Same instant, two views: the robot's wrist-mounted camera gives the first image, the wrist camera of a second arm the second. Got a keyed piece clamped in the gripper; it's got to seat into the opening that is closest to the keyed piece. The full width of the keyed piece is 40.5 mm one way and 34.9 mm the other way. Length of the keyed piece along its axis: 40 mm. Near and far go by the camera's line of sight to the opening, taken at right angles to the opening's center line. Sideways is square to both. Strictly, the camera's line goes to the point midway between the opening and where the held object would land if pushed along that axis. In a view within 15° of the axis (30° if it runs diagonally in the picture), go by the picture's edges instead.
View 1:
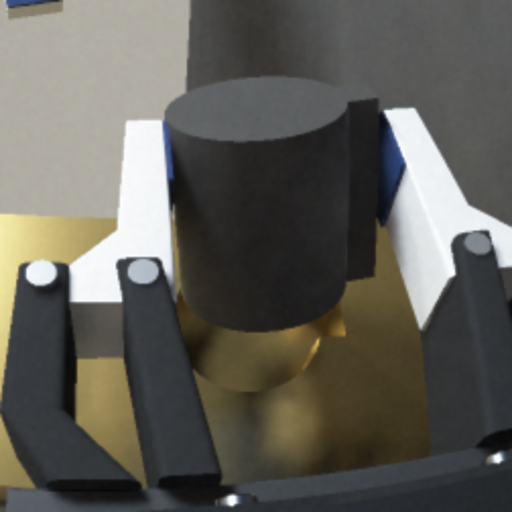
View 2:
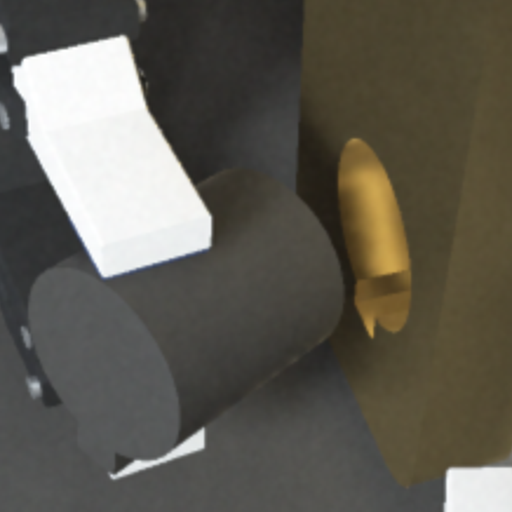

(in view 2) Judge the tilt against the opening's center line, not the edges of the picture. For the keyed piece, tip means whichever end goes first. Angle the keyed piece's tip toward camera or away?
toward
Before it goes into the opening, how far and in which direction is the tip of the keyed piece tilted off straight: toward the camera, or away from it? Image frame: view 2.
27° away from the camera
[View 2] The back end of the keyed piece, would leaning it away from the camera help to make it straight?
Yes
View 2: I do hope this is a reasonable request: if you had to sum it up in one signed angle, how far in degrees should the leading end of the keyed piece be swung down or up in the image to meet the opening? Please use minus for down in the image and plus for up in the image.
-16°
